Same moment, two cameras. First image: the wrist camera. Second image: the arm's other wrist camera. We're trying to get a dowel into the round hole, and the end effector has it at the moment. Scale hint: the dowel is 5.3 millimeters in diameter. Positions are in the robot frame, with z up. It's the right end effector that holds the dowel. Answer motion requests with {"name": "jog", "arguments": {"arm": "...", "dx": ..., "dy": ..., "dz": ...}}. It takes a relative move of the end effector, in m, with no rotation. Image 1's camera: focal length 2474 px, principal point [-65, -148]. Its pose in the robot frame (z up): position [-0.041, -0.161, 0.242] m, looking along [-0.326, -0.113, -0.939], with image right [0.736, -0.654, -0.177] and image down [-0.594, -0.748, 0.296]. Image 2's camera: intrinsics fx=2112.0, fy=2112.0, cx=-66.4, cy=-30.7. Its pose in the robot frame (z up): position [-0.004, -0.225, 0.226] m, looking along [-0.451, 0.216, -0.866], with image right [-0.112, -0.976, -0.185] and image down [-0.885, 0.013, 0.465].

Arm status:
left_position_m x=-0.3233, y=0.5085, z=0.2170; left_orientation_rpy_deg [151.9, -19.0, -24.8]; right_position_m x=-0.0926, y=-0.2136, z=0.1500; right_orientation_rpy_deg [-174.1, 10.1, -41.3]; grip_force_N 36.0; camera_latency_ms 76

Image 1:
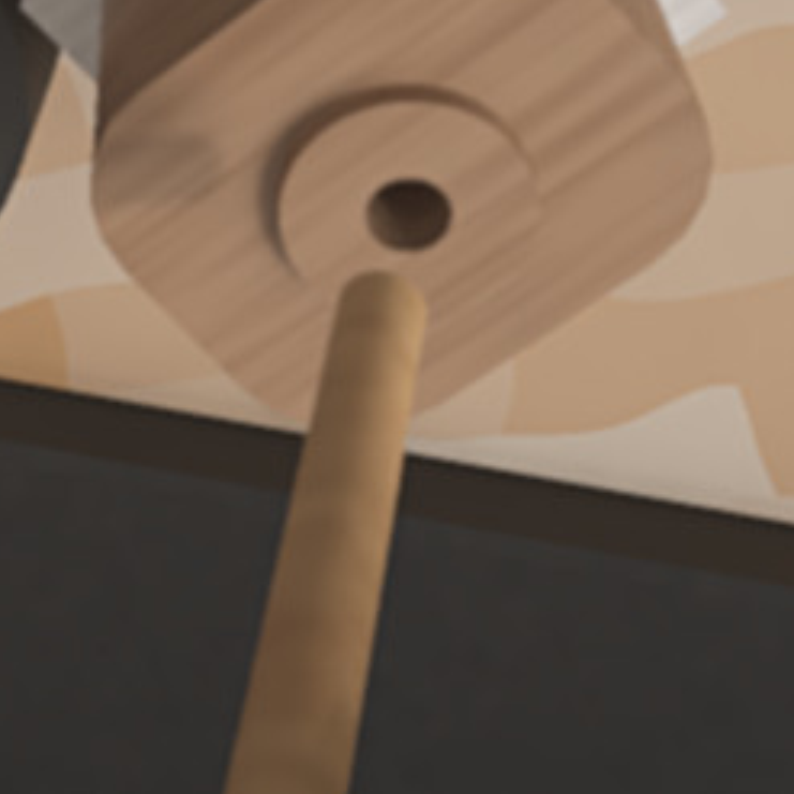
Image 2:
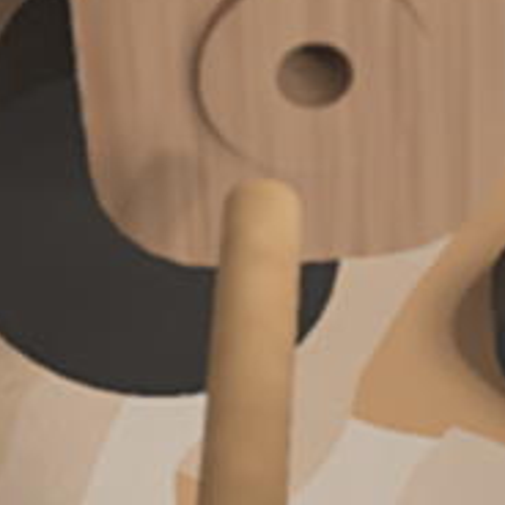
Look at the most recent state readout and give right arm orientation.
[-174.1, 10.1, -41.3]
